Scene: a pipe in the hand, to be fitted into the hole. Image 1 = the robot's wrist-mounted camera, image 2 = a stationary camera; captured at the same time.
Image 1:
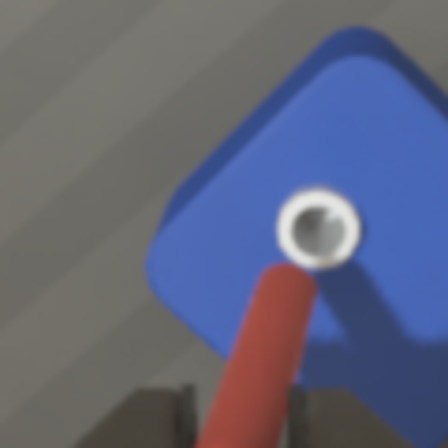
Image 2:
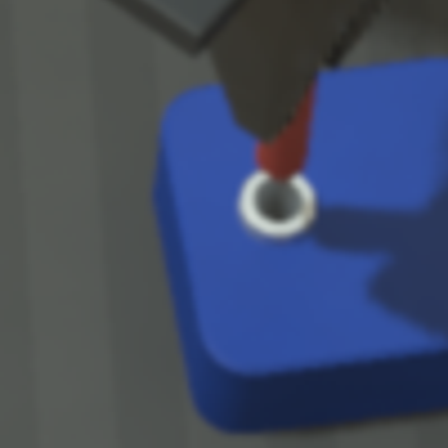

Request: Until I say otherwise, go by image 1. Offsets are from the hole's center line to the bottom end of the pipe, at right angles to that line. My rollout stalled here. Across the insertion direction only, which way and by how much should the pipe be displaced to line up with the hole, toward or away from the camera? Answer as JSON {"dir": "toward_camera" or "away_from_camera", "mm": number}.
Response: {"dir": "toward_camera", "mm": 1.1}

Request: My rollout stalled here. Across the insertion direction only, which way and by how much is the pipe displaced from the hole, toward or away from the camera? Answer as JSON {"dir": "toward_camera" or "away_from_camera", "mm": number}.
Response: {"dir": "away_from_camera", "mm": 1.1}

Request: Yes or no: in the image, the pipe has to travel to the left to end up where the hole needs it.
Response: No

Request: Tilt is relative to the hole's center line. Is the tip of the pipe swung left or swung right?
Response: It's swung right.

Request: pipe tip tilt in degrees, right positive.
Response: 4
